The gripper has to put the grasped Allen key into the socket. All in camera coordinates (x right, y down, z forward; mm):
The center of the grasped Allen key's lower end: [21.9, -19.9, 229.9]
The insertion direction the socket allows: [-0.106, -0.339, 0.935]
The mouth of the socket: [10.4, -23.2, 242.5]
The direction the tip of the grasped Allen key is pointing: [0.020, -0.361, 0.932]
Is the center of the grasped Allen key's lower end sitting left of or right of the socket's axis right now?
right
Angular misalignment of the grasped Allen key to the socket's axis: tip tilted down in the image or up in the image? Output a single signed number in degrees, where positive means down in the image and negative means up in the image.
-1.2
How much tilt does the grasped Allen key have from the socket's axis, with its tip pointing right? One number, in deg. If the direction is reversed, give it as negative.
7.2
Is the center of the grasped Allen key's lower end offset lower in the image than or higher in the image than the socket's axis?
higher
